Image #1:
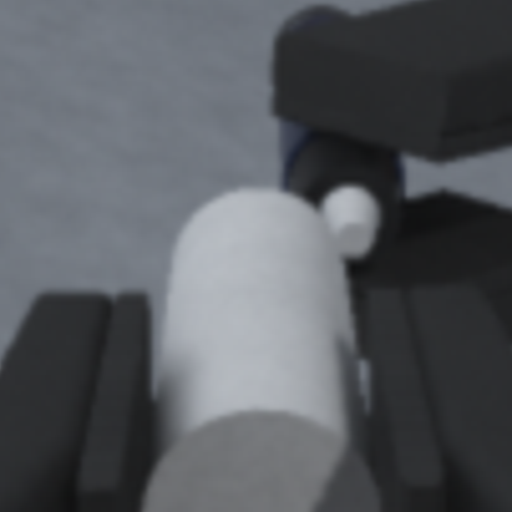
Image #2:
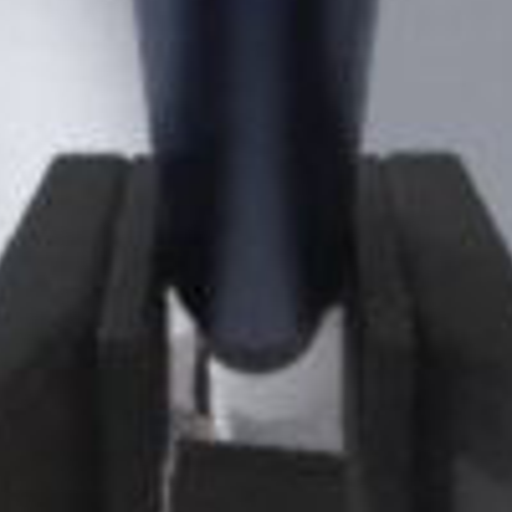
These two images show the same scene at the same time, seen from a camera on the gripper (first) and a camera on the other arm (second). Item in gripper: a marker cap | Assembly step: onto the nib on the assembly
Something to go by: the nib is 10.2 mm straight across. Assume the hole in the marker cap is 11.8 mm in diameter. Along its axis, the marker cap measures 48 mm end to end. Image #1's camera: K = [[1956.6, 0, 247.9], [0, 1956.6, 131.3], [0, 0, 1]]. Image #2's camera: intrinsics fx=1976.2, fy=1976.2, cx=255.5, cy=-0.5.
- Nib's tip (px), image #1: (354, 239)
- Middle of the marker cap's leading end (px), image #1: (257, 270)
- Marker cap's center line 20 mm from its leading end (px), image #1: (259, 354)
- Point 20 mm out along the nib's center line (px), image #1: (368, 319)
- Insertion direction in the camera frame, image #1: [0.00, -0.25, 0.97]
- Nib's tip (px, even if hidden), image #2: (256, 340)
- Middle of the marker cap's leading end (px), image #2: (298, 241)
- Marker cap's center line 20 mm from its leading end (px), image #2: (293, 322)
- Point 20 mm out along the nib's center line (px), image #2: (256, 412)
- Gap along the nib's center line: 1.0 mm
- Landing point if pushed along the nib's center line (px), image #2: (298, 237)
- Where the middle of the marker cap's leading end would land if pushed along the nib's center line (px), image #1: (257, 266)
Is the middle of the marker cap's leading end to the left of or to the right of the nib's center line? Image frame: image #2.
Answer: Right
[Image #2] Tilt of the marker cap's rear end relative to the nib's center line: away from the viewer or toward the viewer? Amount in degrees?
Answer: 0 deg
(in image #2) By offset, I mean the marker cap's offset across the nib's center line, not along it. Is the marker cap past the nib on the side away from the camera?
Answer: Yes
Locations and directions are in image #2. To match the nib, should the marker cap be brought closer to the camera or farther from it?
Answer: Closer
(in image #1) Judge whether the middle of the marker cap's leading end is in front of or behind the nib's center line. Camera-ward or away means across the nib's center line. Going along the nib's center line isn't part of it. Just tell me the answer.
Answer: Behind
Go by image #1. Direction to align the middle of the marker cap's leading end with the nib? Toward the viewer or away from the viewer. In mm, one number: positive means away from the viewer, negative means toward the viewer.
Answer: -1.7
